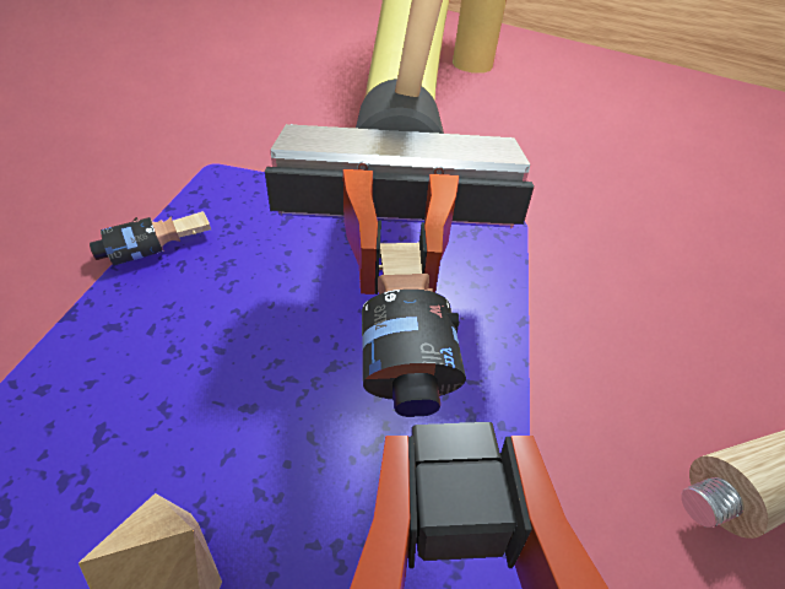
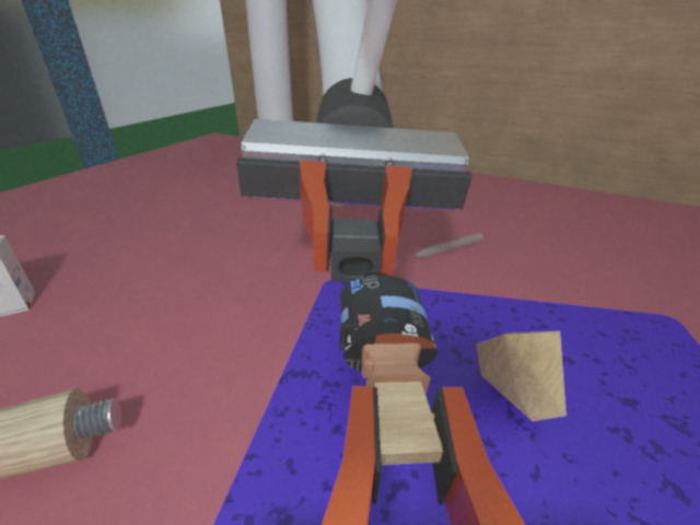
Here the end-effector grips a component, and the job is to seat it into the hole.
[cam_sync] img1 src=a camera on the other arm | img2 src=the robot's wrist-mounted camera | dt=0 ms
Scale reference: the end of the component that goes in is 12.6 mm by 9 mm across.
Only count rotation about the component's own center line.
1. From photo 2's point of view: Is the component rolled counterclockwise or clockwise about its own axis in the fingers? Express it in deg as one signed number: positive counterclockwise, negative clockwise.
-2
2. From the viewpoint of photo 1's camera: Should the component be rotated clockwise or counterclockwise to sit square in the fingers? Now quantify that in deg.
clockwise, 2°
